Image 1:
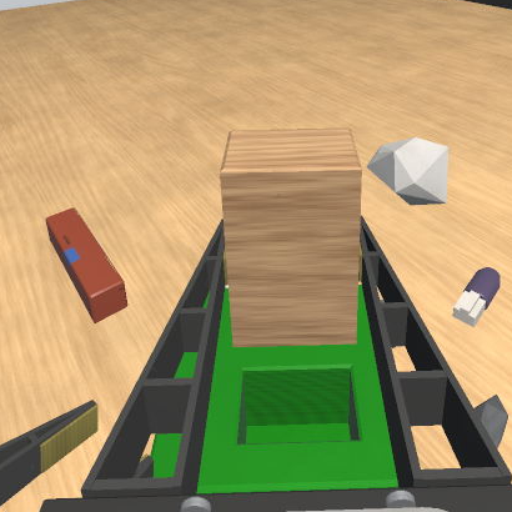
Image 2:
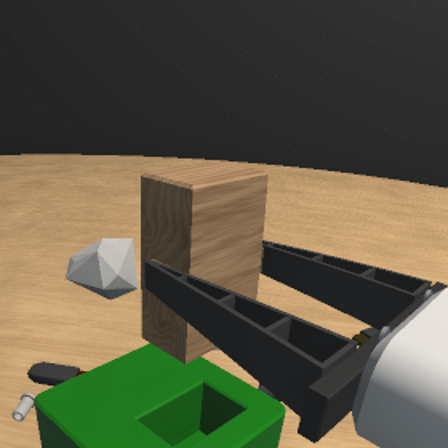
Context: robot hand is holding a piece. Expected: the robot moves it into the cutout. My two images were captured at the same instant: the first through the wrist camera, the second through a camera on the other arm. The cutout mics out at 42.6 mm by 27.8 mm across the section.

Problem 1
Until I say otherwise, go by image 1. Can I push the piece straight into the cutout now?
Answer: Yes. It's lined up and straight, so push it straight in.

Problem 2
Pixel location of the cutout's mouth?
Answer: (297, 401)

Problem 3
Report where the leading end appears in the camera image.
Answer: (294, 317)

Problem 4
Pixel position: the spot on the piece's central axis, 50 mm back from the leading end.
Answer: (291, 192)

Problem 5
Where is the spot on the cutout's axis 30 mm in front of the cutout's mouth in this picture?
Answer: (296, 340)

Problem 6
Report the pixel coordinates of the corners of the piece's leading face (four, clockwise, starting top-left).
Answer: (242, 294), (344, 291), (352, 343), (237, 346)

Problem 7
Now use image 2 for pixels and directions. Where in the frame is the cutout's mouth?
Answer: (193, 413)

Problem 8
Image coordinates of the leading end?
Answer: (198, 335)

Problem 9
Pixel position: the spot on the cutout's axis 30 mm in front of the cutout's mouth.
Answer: (197, 357)

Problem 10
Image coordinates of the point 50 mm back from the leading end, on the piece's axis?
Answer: (205, 215)

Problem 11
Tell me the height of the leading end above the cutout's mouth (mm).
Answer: 40.9 mm

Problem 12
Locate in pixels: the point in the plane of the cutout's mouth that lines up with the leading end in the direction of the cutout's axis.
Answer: (193, 414)

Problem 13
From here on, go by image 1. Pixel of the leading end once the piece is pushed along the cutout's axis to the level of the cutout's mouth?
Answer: (296, 402)
